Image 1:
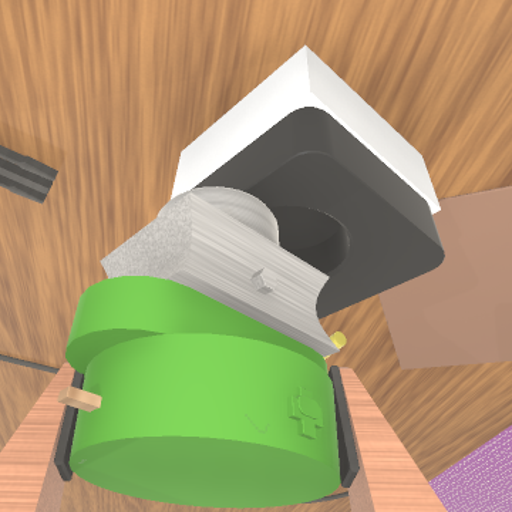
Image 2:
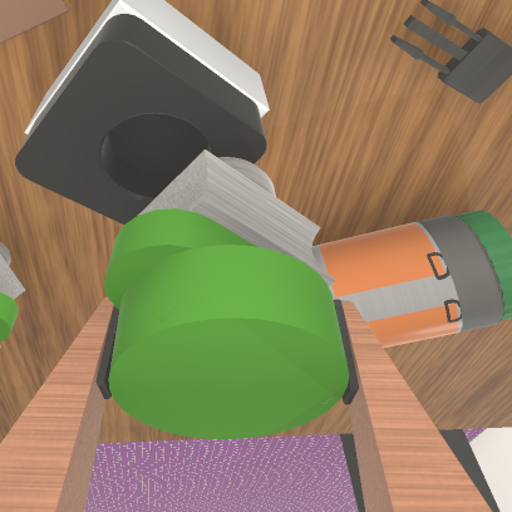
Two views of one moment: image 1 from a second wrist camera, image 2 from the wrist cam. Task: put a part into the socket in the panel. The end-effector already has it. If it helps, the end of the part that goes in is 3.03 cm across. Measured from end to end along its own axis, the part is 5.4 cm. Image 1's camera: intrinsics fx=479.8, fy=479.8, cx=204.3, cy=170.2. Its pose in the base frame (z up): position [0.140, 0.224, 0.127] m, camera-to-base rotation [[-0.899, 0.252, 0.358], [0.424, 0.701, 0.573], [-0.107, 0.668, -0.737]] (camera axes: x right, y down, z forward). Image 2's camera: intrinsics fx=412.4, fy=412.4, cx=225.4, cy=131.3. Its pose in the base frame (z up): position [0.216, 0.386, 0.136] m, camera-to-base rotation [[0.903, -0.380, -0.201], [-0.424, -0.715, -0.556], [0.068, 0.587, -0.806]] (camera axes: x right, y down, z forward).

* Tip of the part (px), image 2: (224, 195)
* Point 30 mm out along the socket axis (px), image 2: (148, 244)

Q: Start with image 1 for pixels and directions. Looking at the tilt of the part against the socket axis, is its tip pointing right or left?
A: Left

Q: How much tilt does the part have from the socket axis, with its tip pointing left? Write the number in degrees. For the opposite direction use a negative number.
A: 3

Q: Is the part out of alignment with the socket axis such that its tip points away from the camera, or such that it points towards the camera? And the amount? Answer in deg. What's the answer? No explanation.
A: 3 degrees towards
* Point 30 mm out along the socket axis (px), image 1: (291, 356)
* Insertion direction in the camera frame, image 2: [-0.07, -0.59, 0.81]
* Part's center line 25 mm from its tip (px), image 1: (211, 318)

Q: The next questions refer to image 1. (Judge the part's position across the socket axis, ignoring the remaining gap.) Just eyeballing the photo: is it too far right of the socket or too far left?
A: It's too far left.

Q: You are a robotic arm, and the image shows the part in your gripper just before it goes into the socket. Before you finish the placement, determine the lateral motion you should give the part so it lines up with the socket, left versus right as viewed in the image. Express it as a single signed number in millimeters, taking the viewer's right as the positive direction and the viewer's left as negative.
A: +18.8 mm
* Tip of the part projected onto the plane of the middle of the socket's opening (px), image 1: (217, 215)
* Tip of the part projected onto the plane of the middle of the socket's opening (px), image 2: (223, 186)

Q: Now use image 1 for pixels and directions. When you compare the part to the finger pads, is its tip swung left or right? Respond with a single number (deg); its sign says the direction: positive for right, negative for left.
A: 2

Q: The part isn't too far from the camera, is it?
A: No, it isn't.

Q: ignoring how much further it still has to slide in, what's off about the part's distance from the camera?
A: it's too close
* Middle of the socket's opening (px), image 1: (288, 249)
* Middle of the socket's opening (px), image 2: (157, 161)
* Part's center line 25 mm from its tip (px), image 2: (226, 262)
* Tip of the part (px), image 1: (216, 226)

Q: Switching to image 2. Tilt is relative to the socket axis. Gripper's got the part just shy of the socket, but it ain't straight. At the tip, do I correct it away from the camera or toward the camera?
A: Toward

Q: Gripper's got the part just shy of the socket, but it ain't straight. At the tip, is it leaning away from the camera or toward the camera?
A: Away
